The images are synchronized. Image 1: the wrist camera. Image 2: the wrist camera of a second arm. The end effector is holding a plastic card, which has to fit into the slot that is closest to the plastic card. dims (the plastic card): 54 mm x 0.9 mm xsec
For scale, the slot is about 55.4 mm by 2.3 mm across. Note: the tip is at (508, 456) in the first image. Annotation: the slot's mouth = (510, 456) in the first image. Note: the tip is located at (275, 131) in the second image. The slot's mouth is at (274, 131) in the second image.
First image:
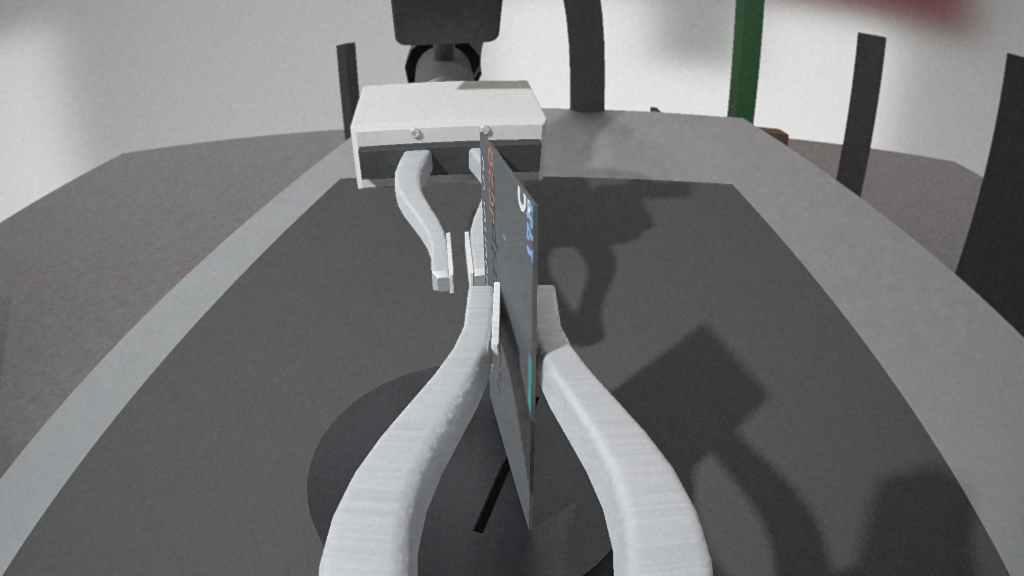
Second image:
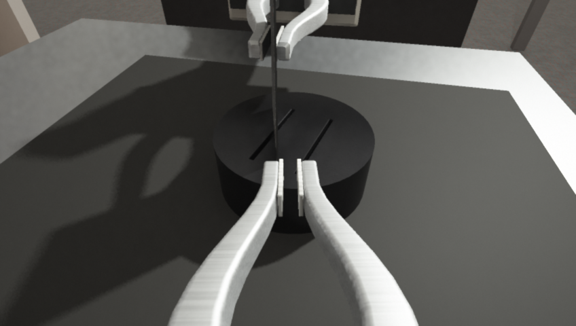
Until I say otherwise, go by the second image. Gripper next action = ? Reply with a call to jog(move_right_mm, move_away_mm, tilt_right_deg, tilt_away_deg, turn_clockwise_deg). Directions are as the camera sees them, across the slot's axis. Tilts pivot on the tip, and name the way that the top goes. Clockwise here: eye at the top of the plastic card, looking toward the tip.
jog(-0.4, 0.2, 0, 0, 29)
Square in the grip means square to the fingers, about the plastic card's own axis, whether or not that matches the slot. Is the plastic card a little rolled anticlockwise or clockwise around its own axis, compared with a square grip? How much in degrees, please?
Anticlockwise, 12°
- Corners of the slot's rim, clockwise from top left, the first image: (531, 396), (538, 397), (482, 531), (474, 529)
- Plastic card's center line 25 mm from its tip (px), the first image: (507, 391)
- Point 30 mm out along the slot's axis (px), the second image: (273, 86)
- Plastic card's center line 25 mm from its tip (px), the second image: (274, 94)
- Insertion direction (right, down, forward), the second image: [-0.01, 0.75, 0.66]
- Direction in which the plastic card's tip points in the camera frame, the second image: [-0.01, 0.75, 0.66]
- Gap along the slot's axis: 0.0001 m
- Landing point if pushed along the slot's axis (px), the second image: (275, 132)
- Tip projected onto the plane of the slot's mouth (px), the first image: (508, 456)
